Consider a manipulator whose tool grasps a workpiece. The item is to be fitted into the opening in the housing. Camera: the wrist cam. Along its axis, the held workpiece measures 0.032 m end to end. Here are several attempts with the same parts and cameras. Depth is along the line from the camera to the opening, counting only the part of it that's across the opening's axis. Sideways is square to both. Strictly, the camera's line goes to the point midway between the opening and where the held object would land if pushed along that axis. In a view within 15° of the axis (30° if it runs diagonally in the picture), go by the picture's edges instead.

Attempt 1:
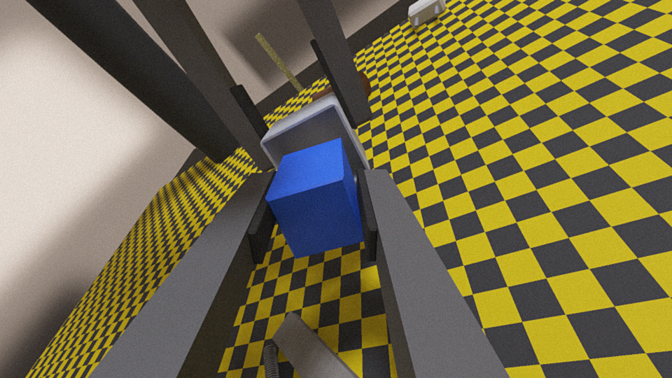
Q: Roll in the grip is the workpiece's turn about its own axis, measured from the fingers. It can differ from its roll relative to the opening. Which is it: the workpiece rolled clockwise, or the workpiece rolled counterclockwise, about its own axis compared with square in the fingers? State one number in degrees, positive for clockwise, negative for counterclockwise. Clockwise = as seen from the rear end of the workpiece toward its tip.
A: -16
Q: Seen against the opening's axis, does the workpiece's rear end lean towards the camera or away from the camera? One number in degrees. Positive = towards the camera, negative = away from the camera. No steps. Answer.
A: 0
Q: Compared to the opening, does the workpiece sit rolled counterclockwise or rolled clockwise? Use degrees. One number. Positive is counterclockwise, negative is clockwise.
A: -9
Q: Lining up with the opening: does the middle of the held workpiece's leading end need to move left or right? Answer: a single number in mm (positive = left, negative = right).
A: 2.2
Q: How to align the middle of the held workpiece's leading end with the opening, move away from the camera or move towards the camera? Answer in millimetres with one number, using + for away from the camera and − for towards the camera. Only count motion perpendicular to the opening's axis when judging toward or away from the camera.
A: -4.0
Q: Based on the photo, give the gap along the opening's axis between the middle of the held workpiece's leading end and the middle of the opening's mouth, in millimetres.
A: 2.2

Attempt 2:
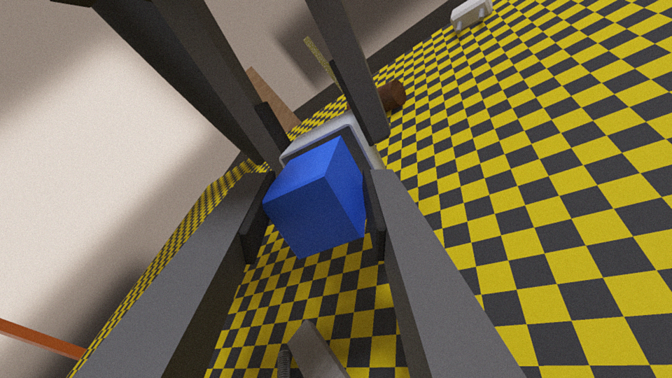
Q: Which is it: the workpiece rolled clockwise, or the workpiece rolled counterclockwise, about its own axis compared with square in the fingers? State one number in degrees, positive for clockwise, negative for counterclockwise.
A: -27
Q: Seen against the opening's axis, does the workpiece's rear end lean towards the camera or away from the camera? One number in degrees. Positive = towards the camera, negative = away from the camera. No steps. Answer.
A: 0
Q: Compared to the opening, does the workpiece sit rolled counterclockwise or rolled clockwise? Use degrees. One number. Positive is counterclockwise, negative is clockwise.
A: 0
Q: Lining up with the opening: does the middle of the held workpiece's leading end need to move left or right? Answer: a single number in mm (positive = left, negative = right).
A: -1.7
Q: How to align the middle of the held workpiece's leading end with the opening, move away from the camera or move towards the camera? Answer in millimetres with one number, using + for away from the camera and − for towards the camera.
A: 1.5
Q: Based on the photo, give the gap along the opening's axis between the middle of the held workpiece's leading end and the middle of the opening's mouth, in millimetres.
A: 1.3

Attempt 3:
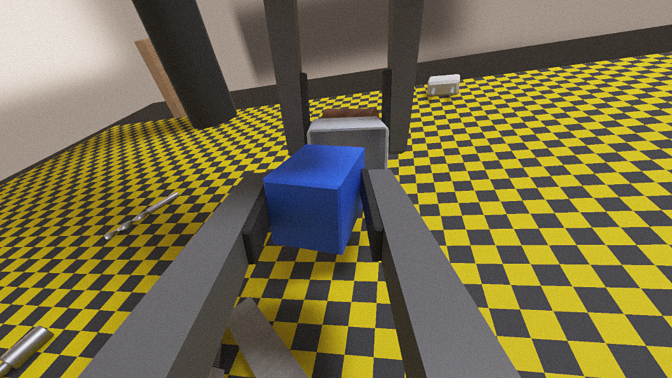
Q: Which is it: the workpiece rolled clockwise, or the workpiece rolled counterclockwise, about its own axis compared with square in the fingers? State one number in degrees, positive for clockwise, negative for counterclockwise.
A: 0
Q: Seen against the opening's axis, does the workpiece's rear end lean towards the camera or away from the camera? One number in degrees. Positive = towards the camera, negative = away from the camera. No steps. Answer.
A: -2
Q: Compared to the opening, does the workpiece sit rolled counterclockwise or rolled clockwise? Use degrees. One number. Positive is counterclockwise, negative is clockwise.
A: -1
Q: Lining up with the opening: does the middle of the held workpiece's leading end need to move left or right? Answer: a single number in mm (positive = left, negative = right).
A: -5.1
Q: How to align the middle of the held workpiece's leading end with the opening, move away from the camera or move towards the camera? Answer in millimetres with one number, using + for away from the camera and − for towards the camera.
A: 1.0
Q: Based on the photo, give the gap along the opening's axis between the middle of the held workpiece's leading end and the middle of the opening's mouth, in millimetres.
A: 9.4

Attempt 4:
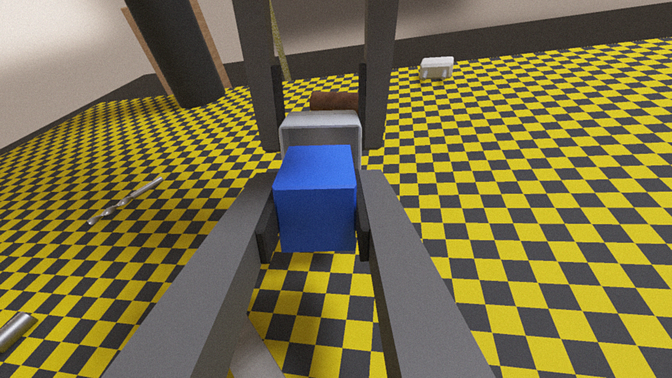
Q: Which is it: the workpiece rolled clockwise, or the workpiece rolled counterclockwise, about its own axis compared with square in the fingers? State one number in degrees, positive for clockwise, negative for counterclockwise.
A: 0
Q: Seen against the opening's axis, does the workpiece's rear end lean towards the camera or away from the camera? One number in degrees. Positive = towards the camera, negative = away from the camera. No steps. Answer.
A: 0
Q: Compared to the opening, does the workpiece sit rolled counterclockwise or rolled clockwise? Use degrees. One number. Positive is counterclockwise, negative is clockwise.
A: 0
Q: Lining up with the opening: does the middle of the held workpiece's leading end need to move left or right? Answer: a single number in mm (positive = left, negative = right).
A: 0.0
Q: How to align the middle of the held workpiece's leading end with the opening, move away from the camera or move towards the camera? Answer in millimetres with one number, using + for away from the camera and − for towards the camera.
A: 0.0
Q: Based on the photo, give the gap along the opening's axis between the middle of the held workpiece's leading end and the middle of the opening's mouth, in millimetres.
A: 8.5

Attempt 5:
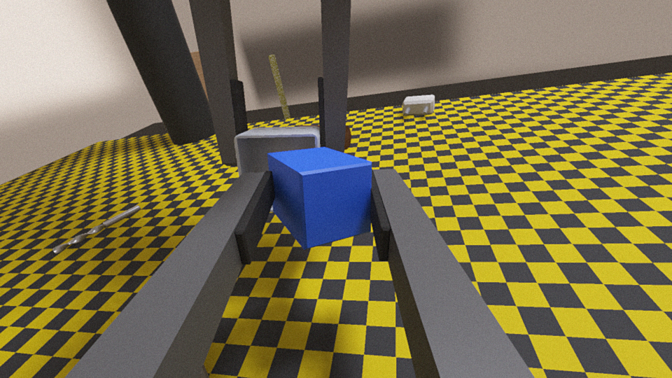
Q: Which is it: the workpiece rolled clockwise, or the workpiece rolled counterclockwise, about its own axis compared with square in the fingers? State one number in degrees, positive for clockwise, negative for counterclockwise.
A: 0
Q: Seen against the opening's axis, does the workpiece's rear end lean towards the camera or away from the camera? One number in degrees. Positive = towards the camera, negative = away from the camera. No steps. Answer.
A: 16
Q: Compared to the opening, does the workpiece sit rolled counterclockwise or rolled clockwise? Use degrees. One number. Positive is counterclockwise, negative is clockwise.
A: 0
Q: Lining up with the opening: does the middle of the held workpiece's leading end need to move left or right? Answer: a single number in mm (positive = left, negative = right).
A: 7.0
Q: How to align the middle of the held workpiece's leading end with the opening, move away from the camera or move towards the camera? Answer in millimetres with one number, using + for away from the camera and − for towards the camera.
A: 4.1
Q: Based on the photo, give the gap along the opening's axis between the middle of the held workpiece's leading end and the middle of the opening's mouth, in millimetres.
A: 5.3
